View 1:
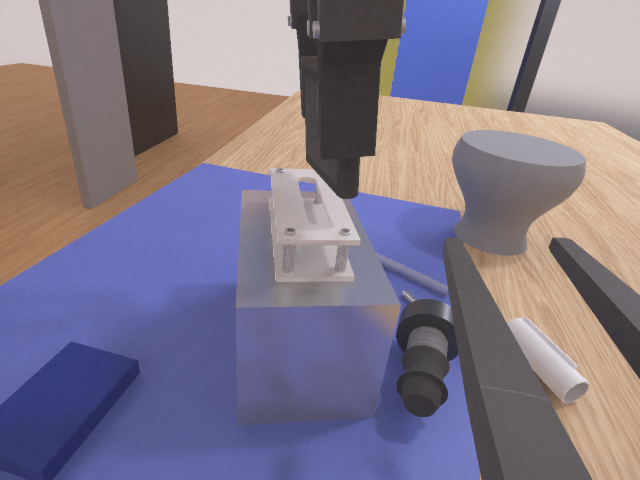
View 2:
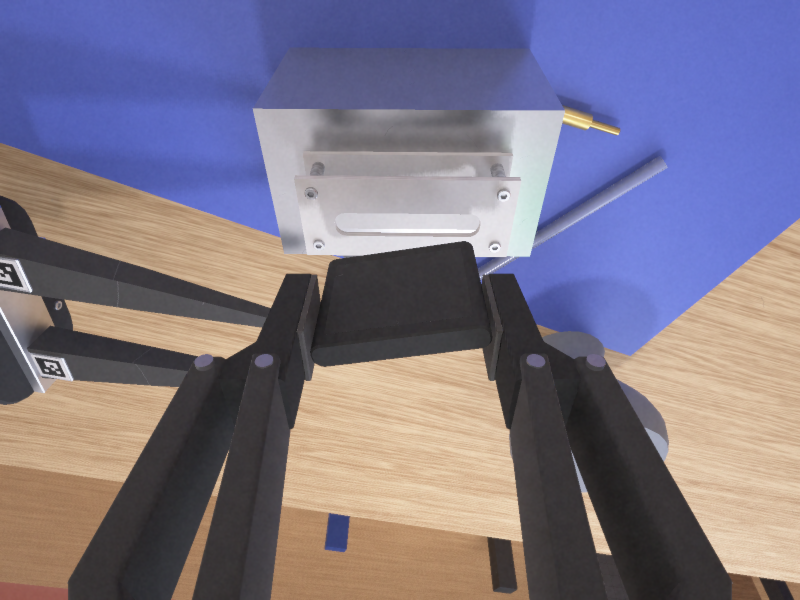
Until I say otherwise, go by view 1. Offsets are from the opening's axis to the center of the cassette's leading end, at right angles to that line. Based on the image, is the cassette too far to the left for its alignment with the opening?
No
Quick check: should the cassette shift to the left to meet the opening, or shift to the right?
It should shift to the left.
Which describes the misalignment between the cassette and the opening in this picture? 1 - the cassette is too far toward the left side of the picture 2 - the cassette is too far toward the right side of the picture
2
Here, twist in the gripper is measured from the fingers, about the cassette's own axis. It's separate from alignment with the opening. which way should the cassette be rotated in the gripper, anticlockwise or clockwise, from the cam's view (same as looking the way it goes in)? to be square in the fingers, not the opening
clockwise
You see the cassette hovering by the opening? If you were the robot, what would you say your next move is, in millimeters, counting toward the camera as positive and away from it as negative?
-1.2 mm
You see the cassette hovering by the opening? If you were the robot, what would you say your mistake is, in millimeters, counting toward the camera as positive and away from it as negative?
+1.2 mm
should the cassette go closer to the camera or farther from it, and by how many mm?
farther from the camera, 1.2 mm
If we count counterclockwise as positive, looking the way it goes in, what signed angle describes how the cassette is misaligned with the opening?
9.7°
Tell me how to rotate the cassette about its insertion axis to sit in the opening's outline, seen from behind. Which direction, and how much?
Clockwise, 9.7 degrees
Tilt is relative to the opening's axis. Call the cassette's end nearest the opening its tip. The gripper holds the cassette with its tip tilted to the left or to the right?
The tip is tilted to the right.
